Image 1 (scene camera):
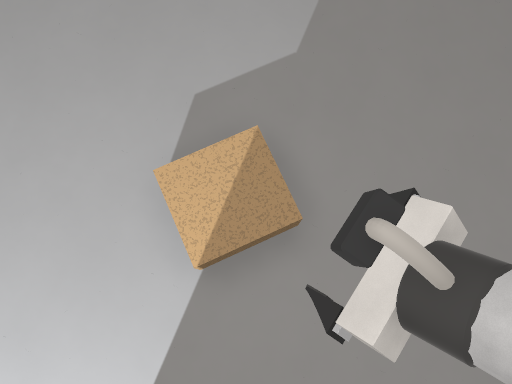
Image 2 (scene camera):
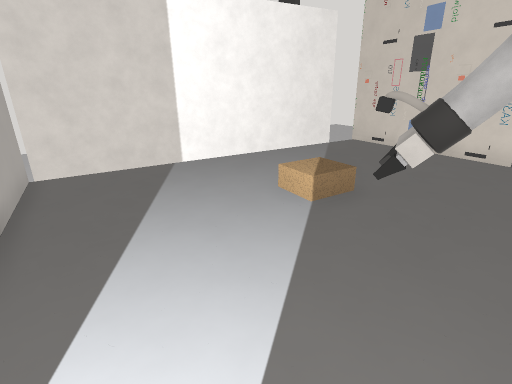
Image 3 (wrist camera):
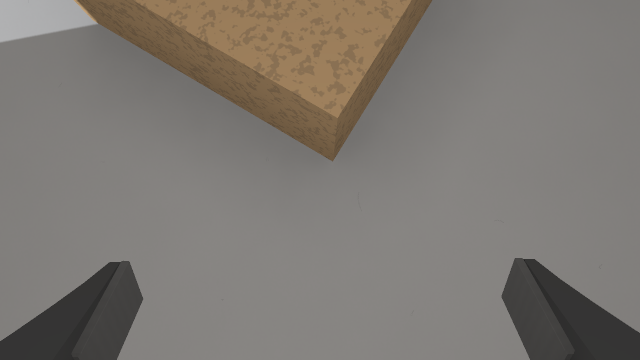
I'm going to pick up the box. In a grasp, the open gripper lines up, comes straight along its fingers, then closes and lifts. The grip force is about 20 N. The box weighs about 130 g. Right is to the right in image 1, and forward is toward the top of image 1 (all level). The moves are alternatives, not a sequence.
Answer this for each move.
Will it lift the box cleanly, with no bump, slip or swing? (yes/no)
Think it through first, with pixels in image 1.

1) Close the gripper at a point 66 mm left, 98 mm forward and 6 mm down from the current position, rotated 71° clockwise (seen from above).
Open fingertips: [221, 135] and [308, 157]
Their height above the table: 40 mm
Way in: a finger hits the box at [215, 148].
Answer: no

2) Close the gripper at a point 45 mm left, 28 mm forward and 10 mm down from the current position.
Open fingertips: [260, 256] and [310, 180]
Their height above the table: 36 mm
Way in: clear.
The fingers overlap it by 17 mm from their tips.
They meet a corner or a slope.
That's too steep for friction to hold.
Answer: no
